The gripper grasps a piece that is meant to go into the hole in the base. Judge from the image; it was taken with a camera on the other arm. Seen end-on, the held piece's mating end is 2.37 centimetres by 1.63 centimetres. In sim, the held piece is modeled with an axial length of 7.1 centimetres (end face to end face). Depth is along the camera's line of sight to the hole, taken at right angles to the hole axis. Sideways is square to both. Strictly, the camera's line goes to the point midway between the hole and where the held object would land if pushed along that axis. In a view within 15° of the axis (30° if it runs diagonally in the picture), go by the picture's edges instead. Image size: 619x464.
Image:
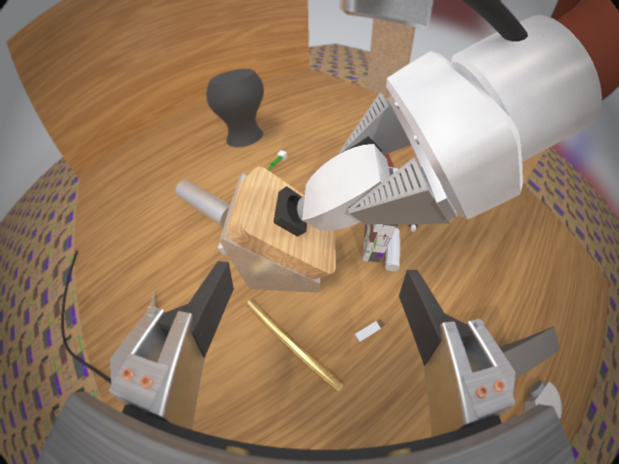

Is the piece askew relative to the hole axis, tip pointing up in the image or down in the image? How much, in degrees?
up, 2°
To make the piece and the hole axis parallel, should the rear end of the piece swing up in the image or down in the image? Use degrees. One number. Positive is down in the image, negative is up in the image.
-2
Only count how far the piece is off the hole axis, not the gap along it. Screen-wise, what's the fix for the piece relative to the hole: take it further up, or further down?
Take it further up on the screen.
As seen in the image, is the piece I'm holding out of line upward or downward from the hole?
downward
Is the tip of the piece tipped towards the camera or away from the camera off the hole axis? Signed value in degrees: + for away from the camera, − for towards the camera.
3
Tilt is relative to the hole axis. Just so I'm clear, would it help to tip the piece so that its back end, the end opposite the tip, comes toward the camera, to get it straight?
No
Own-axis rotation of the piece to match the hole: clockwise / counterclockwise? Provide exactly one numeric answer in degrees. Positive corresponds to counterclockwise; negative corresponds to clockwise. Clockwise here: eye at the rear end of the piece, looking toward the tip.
-2
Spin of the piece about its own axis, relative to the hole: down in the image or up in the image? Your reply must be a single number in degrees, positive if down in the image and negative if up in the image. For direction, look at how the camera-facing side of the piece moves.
2
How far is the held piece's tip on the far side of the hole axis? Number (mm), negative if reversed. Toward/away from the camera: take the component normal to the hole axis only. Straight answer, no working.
3.8
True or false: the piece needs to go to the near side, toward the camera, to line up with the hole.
True
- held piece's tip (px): (304, 210)
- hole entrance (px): (295, 208)
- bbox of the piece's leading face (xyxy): [297, 198, 311, 222]
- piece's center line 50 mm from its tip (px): (357, 182)
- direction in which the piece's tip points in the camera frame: [-0.71, 0.32, 0.63]
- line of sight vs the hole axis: 53°
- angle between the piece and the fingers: 4°
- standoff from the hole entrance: 3.7 mm
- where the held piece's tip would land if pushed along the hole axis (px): (301, 212)
